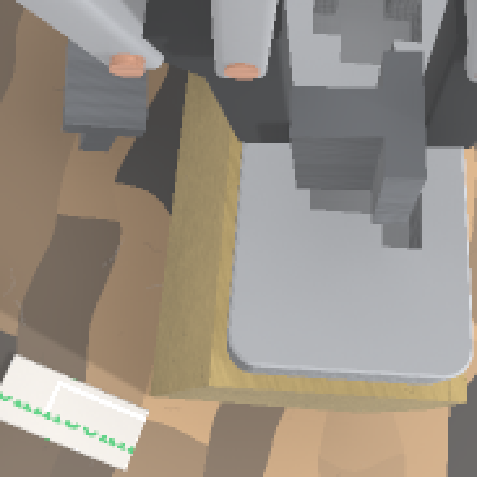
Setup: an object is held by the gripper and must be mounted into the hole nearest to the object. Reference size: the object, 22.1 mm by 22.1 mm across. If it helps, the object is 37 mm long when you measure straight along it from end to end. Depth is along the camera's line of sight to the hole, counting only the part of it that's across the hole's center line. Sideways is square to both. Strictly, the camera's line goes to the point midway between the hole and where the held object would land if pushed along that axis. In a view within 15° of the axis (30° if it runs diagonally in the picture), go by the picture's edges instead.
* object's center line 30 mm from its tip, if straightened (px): (377, 115)
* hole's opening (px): (366, 189)
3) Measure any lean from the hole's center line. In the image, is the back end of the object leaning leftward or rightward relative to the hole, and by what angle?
Leftward, 5°
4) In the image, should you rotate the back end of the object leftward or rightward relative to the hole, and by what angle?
Rightward, 5°
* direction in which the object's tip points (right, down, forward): [0.04, 0.39, 0.92]
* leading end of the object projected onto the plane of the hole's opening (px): (344, 181)
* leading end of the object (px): (350, 170)
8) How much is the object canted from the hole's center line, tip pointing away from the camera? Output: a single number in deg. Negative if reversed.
+6
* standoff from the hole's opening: 8 mm
